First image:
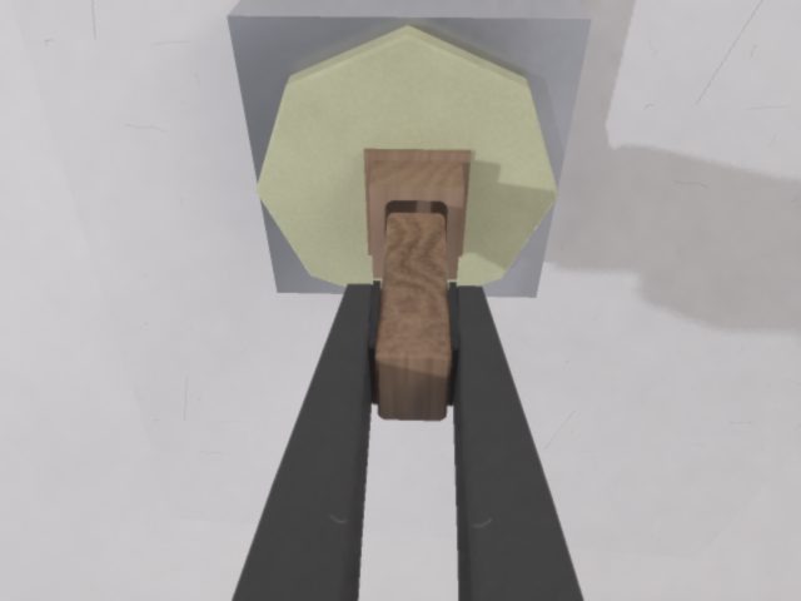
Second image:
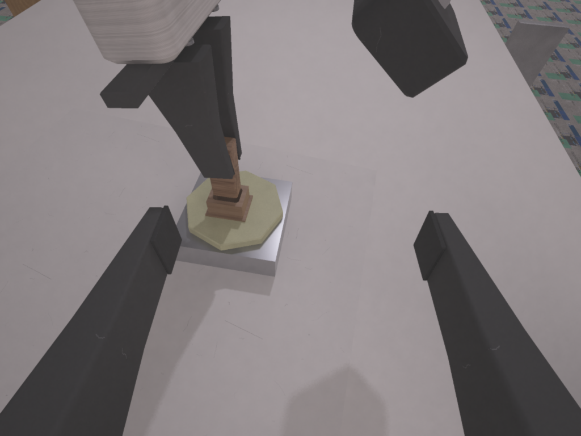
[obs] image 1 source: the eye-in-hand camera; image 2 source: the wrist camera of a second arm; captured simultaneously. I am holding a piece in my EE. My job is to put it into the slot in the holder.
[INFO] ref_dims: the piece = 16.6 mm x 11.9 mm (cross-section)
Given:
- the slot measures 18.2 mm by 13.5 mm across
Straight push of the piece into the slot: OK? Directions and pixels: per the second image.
Yes. It's lined up and straight, so push it straight in.
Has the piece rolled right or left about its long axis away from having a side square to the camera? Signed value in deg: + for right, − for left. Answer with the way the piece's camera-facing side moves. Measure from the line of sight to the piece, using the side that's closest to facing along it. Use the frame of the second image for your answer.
-22
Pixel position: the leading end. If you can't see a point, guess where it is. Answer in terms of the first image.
[415, 244]
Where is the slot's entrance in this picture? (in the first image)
[415, 236]
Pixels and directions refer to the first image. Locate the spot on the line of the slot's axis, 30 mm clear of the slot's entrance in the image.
[414, 330]
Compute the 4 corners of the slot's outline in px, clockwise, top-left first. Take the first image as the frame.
[384, 200], [448, 201], [444, 269], [385, 268]
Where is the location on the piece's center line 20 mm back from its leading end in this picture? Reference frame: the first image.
[414, 305]
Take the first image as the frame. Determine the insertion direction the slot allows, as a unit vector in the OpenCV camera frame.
[0.03, -0.66, 0.75]
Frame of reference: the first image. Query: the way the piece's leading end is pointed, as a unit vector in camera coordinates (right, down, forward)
[0.03, -0.65, 0.76]
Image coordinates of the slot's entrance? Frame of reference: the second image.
[227, 193]
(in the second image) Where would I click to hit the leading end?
[227, 190]
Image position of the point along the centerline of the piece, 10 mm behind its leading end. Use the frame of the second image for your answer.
[225, 180]
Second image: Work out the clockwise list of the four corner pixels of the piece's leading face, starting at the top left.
[218, 183], [240, 186], [236, 198], [213, 194]
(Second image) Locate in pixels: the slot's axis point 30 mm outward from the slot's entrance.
[222, 161]
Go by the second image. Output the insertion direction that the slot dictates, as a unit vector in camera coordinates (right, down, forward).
[-0.04, 0.61, 0.79]
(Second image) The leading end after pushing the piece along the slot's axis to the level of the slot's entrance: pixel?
[227, 193]
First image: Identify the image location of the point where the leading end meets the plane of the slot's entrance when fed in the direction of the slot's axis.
[415, 236]
